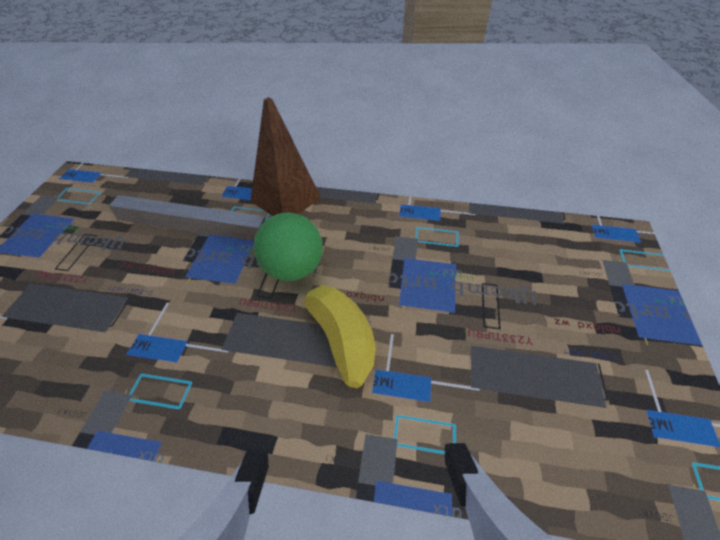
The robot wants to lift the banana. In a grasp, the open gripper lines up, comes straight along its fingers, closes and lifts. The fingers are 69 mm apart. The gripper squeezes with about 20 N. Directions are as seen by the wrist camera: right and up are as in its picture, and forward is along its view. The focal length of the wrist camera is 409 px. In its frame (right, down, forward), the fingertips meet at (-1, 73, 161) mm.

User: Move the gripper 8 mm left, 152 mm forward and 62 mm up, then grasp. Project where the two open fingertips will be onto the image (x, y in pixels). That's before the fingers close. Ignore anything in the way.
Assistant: (302, 285) and (393, 283)

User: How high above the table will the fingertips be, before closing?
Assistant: 35 mm

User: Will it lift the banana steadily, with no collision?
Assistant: No
